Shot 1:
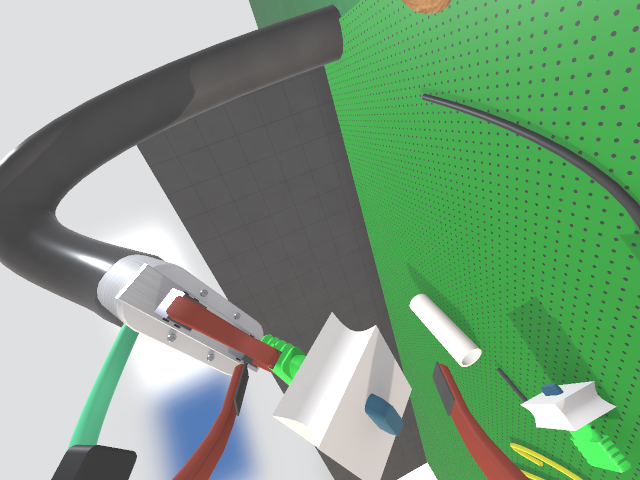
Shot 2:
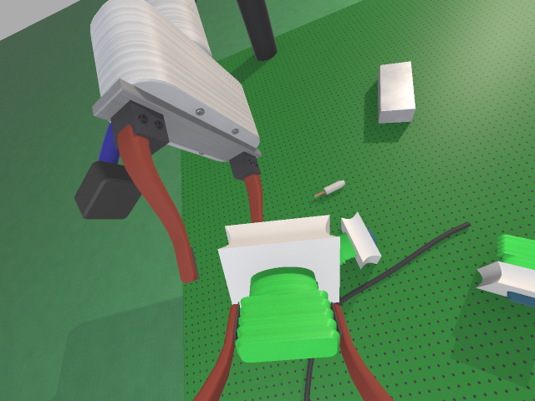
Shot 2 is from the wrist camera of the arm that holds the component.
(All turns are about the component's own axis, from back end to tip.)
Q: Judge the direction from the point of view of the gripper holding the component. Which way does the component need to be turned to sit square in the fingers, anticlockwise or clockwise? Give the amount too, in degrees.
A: 7.0 degrees clockwise

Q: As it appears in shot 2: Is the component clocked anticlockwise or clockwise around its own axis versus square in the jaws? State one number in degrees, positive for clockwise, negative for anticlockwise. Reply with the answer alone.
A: -7.0
